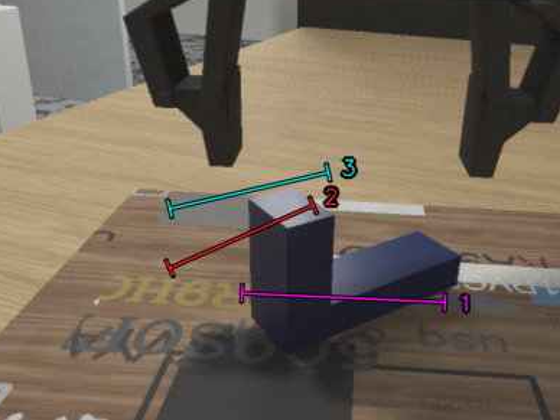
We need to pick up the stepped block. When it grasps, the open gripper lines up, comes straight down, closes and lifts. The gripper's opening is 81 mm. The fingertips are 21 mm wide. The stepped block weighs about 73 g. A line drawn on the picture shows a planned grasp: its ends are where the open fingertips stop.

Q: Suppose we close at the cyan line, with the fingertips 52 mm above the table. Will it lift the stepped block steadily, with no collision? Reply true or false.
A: false
